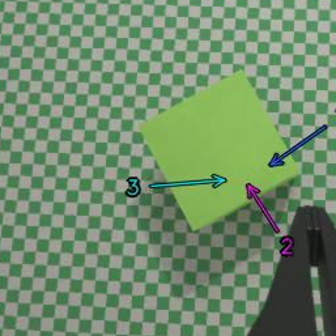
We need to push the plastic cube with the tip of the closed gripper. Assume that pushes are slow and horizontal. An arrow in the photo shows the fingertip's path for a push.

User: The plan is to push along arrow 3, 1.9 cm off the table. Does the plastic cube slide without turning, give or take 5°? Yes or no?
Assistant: No
